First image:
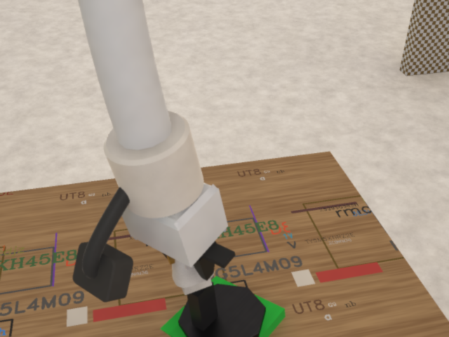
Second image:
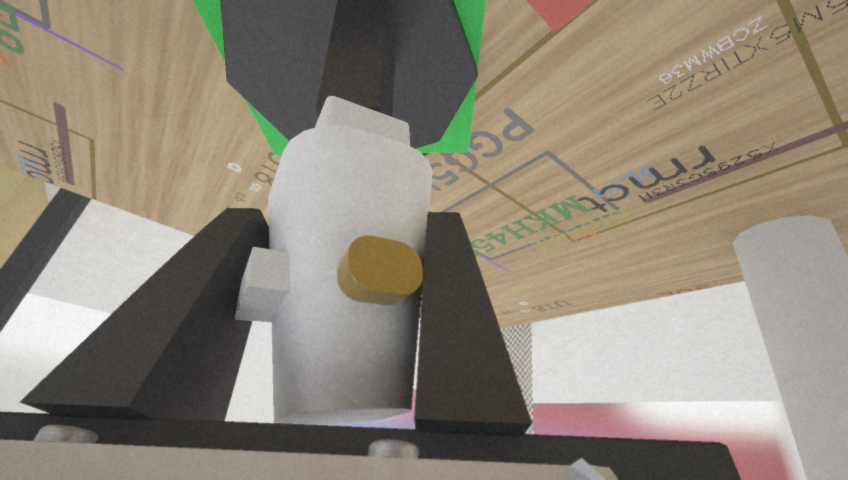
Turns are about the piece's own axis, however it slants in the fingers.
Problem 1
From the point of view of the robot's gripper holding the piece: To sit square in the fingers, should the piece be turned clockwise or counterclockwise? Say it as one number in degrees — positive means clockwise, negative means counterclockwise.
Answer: -30
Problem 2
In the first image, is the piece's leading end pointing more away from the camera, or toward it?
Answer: Away
